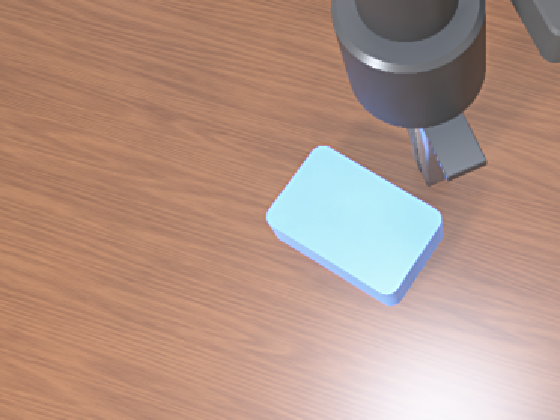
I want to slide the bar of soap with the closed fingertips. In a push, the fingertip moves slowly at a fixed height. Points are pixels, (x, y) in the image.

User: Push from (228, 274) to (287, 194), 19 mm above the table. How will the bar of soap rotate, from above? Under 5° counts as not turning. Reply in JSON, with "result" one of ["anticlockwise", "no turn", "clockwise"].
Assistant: {"result": "clockwise"}

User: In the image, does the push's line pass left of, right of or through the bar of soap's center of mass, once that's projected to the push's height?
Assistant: Left of it

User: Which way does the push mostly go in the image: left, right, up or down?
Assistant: up
